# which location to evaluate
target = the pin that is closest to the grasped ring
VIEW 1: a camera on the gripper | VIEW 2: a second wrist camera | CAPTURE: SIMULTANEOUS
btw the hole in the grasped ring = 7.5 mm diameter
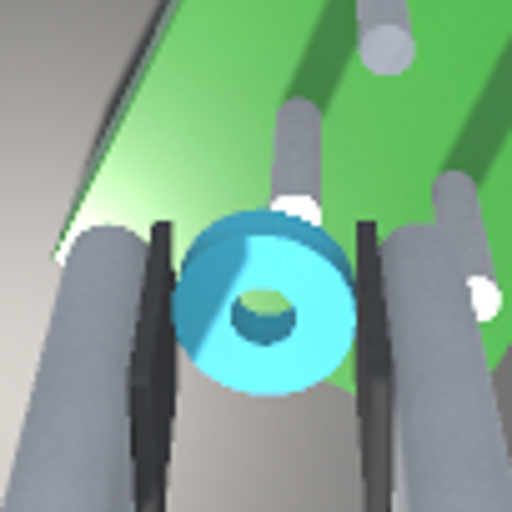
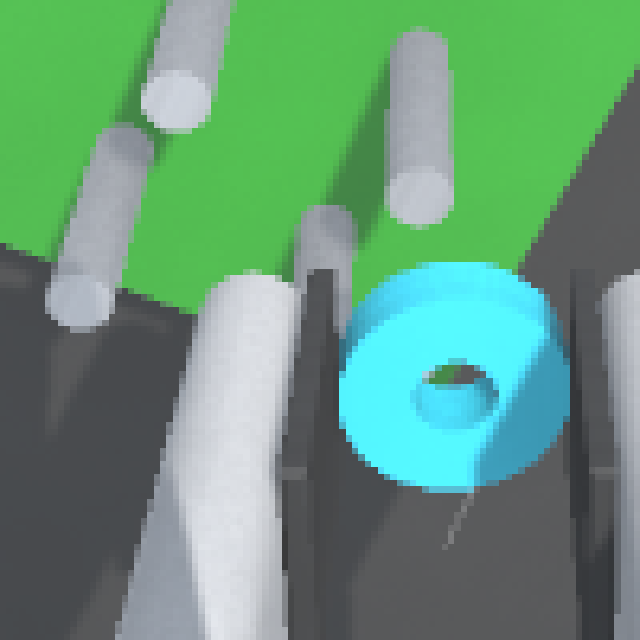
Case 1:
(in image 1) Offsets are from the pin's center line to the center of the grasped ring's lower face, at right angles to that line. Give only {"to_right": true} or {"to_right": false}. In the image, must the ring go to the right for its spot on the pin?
{"to_right": true}
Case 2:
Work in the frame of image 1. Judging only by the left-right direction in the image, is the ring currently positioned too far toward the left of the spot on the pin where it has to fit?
Yes
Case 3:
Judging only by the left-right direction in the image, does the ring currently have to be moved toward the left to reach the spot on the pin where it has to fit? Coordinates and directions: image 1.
No
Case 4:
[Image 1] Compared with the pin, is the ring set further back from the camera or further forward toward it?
Further forward
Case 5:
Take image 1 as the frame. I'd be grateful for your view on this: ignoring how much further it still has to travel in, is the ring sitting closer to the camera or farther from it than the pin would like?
closer
